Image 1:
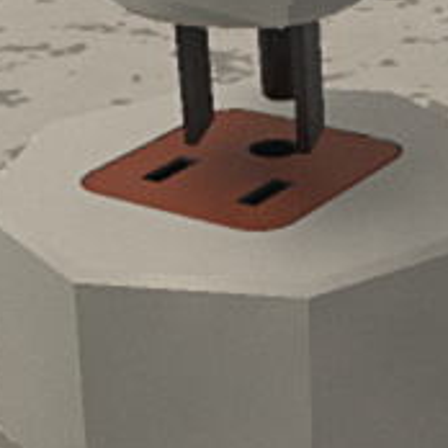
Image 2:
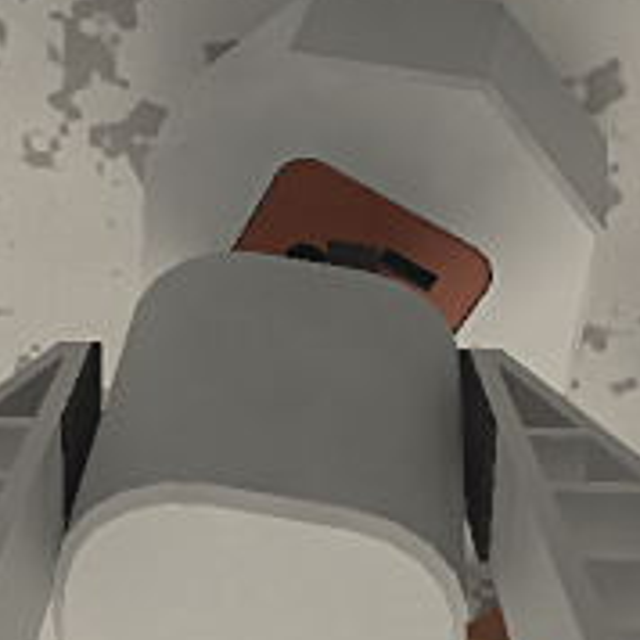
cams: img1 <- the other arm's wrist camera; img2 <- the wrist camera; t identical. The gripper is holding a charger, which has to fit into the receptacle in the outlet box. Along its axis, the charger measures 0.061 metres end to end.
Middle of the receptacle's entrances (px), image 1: [244, 165]
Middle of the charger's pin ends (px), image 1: [268, 117]
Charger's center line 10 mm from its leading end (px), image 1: [262, 36]
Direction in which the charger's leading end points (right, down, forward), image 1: [0.04, 0.88, 0.47]
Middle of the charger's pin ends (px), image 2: [302, 283]
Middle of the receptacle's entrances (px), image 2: [346, 287]
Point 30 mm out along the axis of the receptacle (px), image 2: [304, 424]
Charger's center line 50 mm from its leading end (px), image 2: [265, 554]
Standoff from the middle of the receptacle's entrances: 4 mm
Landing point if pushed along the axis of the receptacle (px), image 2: [308, 268]
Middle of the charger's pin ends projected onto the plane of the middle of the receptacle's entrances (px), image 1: [269, 149]
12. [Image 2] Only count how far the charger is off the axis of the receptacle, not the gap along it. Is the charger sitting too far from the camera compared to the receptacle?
No
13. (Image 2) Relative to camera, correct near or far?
Far
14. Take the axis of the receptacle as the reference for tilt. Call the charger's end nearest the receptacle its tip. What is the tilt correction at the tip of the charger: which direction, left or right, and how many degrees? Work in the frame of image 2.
Right, 6°
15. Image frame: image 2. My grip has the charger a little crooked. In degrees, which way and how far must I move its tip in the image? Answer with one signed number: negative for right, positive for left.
-6°
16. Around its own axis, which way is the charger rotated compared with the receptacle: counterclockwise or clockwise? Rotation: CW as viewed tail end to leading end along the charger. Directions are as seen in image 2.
Counterclockwise
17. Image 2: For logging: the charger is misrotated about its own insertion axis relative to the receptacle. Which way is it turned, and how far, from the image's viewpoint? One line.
counterclockwise 19 degrees
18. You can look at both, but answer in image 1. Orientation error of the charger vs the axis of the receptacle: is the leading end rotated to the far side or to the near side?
Far side
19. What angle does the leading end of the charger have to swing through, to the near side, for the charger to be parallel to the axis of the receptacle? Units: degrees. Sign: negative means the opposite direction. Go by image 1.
6
